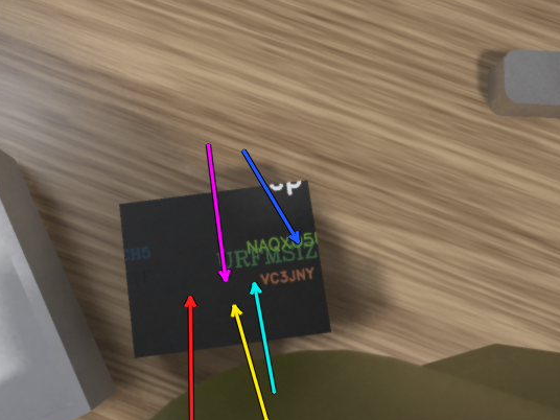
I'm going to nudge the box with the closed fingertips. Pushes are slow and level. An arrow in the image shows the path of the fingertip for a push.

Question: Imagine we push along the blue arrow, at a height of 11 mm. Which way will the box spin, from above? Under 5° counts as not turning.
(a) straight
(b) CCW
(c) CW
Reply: c
